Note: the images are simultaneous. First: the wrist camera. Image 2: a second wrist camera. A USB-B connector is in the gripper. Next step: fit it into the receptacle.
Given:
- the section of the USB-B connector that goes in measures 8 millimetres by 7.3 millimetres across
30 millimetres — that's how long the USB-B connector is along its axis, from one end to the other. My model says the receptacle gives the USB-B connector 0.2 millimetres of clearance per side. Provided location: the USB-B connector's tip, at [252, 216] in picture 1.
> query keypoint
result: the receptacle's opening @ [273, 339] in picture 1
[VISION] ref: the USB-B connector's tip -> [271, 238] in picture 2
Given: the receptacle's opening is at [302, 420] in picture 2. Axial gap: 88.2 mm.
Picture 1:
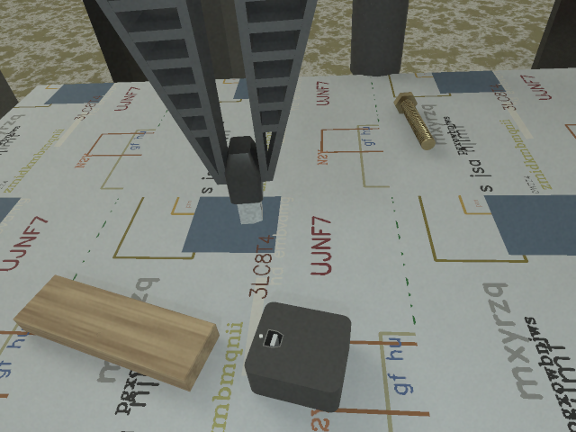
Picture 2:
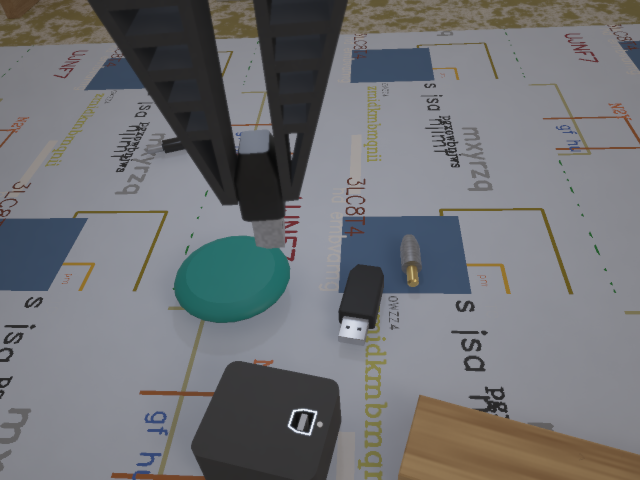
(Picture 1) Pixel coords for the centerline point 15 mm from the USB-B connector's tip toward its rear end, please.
[246, 182]

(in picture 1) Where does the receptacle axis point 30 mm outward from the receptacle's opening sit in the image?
[267, 304]

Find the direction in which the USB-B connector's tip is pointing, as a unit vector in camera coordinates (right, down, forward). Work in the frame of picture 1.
[0.06, 0.73, 0.68]

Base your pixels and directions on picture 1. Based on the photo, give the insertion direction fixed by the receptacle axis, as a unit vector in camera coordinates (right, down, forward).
[0.06, 0.73, 0.68]

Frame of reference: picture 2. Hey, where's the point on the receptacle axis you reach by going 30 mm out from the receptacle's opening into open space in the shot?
[294, 374]

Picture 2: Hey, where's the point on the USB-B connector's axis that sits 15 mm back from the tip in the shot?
[263, 192]

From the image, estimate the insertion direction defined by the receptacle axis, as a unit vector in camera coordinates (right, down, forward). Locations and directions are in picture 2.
[0.06, 0.73, 0.68]

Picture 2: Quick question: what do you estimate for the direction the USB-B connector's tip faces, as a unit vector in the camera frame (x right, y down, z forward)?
[0.06, 0.73, 0.68]

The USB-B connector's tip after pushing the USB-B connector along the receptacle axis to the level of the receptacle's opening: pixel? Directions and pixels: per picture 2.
[300, 414]

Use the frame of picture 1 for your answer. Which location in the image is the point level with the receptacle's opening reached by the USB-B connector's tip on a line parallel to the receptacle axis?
[274, 344]

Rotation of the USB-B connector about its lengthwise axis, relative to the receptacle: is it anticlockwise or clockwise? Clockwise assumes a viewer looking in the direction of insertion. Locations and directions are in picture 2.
Anticlockwise

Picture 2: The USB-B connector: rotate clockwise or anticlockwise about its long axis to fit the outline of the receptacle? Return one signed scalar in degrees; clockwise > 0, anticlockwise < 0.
17

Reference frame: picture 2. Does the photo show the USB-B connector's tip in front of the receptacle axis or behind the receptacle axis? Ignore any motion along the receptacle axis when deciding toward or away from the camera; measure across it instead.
Behind

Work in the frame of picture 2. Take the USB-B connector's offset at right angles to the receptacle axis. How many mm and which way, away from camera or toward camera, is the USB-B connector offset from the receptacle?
3 mm away from the camera.

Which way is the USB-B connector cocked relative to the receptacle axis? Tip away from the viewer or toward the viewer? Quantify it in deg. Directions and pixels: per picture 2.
0 deg

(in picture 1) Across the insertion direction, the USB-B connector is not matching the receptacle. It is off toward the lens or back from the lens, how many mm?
Toward the lens, 3 mm.
